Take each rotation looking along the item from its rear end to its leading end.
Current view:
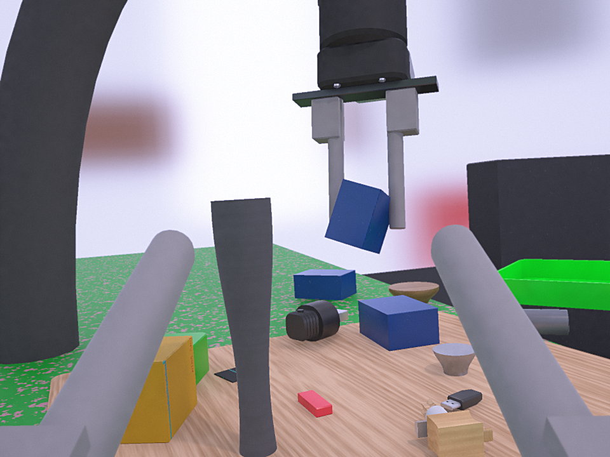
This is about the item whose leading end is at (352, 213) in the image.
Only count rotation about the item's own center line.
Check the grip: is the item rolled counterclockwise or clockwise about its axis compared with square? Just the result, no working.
Counterclockwise
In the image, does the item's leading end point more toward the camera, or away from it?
Toward
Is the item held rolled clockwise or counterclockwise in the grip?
Counterclockwise
